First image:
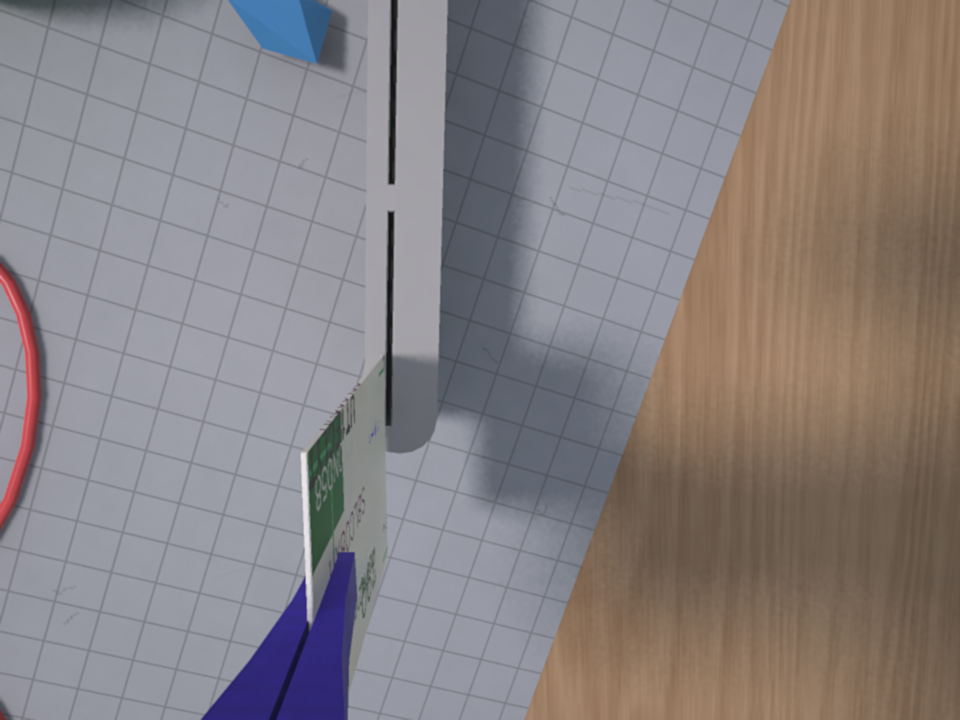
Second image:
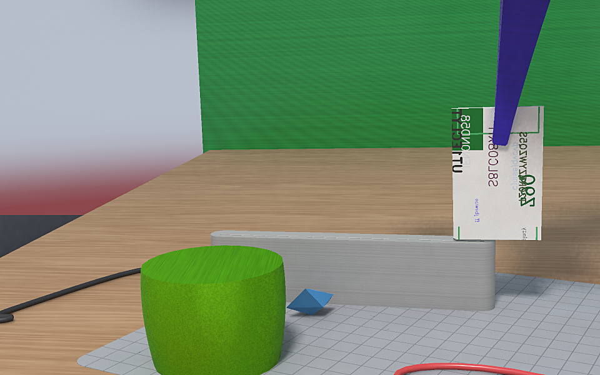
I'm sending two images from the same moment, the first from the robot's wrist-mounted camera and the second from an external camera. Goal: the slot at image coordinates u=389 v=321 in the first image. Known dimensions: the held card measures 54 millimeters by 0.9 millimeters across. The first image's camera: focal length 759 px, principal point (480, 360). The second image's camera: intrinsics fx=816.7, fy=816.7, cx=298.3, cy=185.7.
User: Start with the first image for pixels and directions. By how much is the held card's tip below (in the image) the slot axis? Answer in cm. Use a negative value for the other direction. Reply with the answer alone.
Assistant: 3.55

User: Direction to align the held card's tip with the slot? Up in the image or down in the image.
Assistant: up

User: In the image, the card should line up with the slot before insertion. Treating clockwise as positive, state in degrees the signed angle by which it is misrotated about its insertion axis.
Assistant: -2°

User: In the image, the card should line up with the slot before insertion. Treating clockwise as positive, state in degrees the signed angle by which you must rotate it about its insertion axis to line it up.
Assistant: +2°

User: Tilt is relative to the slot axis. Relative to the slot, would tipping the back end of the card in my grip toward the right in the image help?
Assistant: Yes

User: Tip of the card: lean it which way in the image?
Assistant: Left

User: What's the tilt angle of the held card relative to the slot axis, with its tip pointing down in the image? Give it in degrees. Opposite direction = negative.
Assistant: 1

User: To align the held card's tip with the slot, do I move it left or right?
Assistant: right

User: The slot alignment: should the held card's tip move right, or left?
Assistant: right
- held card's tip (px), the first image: (383, 458)
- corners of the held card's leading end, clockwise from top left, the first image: (379, 360), (383, 360), (387, 551), (384, 551)
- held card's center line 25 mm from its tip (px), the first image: (370, 490)
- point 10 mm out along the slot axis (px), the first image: (390, 326)
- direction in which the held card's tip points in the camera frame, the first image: [0.00, -0.17, 0.99]
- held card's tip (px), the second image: (496, 239)
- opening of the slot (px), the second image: (440, 240)
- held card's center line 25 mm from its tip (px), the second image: (496, 202)
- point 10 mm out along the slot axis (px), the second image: (440, 225)
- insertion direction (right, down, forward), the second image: [0.03, 0.98, 0.18]
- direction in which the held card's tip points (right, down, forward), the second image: [0.07, 0.95, 0.31]
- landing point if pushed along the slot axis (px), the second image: (496, 242)
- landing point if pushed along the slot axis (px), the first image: (383, 456)

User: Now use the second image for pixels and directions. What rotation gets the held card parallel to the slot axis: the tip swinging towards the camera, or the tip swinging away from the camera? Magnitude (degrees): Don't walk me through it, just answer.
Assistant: 8° towards

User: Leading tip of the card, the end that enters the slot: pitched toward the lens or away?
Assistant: Away
